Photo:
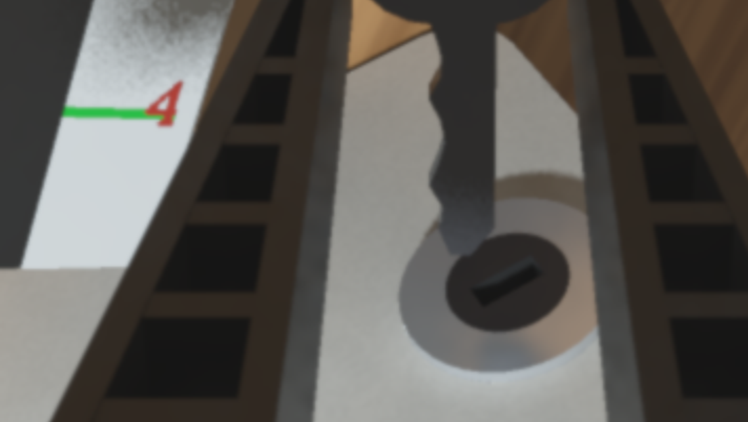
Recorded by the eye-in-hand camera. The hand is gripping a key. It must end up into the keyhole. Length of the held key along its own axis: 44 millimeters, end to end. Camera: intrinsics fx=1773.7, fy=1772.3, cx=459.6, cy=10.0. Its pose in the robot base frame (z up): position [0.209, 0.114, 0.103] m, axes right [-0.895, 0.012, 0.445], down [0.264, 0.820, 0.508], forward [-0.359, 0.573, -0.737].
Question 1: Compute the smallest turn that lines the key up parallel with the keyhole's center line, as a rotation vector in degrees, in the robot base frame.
[-4, -1, 16]
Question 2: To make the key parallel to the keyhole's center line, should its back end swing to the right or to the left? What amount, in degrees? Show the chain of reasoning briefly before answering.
Tip at (460, 247)
20 mm back along its center line: (460, 64)
If it were straight, that would be at (411, 95)
The difference has a component of 55.5 px to the right
At about 11.49 px/mm, that's 55.5 / 11.49 = 4.8 mm
Its back end leans asin(4.8 / 20) = 14° that way, so its tip points to the left
Answer: left, 14°
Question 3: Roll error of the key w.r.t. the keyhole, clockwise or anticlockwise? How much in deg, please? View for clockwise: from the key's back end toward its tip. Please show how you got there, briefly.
Across its tip, its midline runs from (449, 247) to (470, 247)
Matched to the keyhole, that would run from (450, 249) to (469, 244)
So it's rolled about 26° clockwise
Answer: clockwise, 26°
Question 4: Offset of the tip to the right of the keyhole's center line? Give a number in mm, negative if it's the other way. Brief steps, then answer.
Tip at (460, 247), keyhole at (507, 281)
Gap along the axis ≈ 7.7 mm
Pushed straight in, it lands at (476, 299)
Its miss has a component of 34.3 px to the left
Scale that way ≈ 10.37 px/mm
Offset = 34.3 / 10.37 = 3.3 mm
Answer: -3.3
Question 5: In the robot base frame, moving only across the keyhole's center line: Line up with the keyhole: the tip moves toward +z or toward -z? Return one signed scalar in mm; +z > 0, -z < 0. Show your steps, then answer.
Move to the right ≈ 3.3 mm, along [-0.94, -0.21, 0.25]
Move away from the viewer ≈ 1.0 mm, along [-0.25, -0.06, -0.97]
z: 3.3 × 0.25 + 1.0 × -0.97 = -0.1 mm
Answer: -0.1
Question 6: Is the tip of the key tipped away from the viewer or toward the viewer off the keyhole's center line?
toward
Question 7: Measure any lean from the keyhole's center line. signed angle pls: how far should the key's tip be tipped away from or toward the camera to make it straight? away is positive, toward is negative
+8°
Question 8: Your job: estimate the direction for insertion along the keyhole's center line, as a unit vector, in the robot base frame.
[-0.22, 0.98, 0.00]
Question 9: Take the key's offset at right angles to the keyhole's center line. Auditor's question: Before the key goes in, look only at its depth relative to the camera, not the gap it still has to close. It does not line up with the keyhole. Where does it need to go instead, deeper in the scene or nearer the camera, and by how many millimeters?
Deeper in the scene, 1.0 mm
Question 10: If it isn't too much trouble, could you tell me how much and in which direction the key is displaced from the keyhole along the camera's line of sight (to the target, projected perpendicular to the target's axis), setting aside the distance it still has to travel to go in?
1.0 mm toward the camera
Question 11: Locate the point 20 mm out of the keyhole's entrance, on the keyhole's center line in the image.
(464, 137)
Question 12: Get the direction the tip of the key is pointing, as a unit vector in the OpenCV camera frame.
[0.00, 0.87, 0.50]
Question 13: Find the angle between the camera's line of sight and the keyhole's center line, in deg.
42°
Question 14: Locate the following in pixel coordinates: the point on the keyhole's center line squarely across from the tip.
(491, 229)
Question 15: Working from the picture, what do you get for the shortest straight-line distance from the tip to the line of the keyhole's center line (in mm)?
3.5 mm
